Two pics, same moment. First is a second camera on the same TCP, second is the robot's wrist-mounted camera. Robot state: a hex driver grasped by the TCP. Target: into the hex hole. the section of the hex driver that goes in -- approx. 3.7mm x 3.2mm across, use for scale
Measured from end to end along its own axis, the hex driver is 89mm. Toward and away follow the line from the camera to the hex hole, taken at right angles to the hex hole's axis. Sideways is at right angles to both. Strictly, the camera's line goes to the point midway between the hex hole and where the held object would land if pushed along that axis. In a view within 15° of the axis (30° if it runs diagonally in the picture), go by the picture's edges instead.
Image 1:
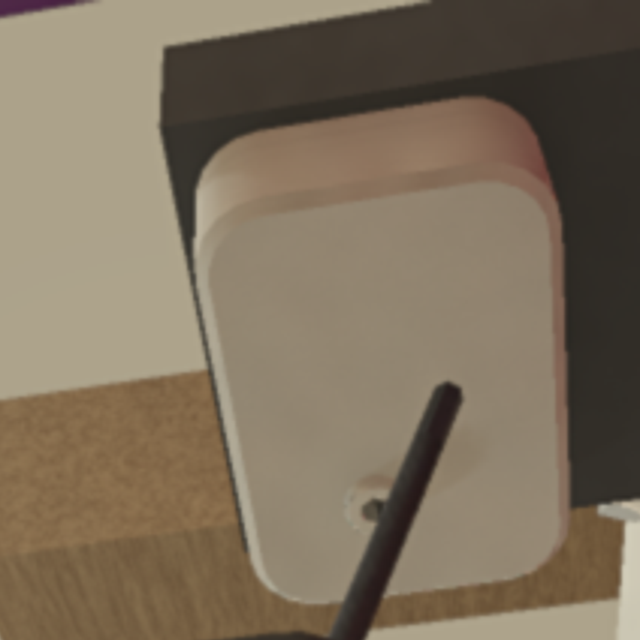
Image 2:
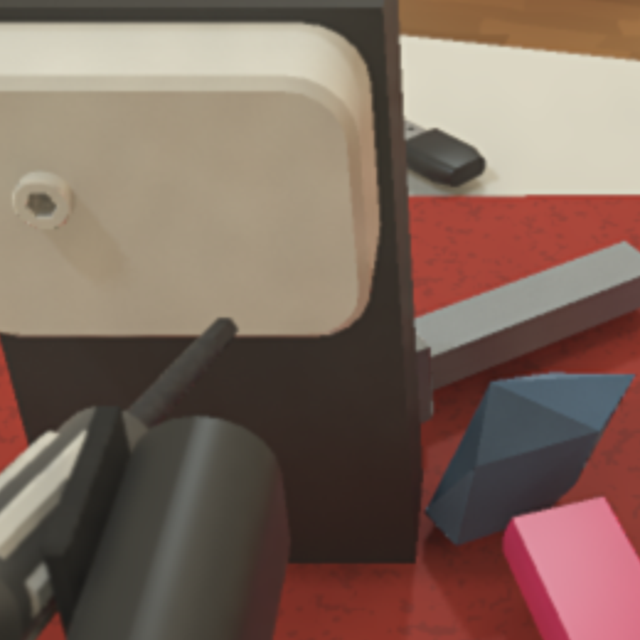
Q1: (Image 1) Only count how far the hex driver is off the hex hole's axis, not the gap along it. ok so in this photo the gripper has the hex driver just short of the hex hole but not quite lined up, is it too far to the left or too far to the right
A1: too far to the right
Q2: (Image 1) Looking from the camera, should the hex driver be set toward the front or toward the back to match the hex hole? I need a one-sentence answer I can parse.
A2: It should be set toward the back.
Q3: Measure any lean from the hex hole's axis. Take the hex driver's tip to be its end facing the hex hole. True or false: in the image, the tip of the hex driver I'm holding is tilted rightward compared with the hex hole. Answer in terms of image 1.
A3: True
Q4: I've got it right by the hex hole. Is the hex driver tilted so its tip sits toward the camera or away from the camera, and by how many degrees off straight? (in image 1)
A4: Tip toward the camera, 2°
